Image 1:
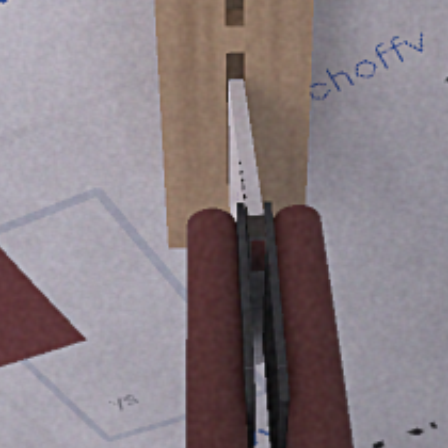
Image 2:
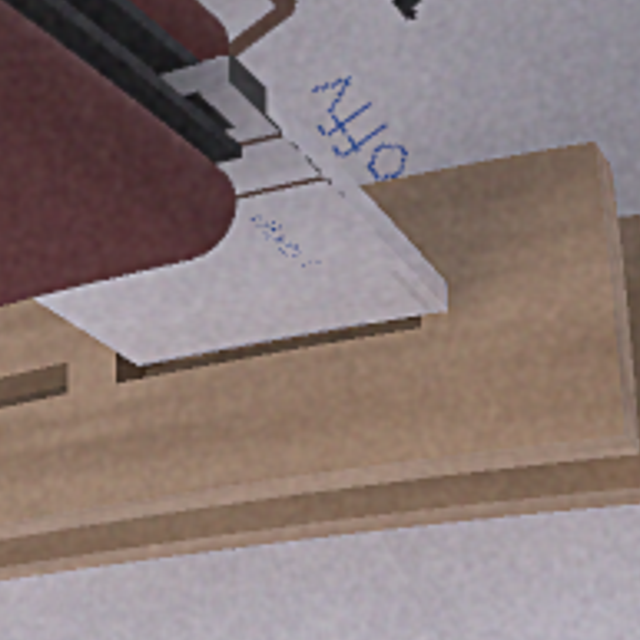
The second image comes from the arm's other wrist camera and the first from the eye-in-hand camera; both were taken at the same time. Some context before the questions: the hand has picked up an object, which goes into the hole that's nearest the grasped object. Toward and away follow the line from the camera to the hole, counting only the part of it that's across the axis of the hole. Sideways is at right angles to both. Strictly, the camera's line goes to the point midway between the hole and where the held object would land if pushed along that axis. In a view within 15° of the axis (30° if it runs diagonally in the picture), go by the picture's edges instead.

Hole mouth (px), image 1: (236, 121)
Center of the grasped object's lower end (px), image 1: (236, 143)
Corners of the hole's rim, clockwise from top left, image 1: (225, 52), (244, 52), (245, 183), (227, 184)
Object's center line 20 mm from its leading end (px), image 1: (248, 239)
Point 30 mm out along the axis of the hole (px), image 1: (245, 268)
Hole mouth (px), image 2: (261, 338)
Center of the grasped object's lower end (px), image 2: (288, 325)
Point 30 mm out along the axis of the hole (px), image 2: (24, 182)
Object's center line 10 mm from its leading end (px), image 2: (222, 271)
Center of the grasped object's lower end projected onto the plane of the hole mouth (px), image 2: (298, 332)
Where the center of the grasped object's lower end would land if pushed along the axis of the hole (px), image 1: (235, 137)
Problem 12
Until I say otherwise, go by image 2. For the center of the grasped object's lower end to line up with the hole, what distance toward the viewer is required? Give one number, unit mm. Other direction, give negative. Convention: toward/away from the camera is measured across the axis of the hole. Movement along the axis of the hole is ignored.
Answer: -2.2
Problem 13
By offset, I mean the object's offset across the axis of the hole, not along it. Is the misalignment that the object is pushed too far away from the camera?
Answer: No
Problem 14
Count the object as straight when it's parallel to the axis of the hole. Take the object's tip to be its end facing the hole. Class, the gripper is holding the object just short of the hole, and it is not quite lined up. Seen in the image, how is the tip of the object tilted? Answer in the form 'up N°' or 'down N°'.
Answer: down 2°
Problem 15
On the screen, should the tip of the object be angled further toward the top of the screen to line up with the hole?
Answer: Yes
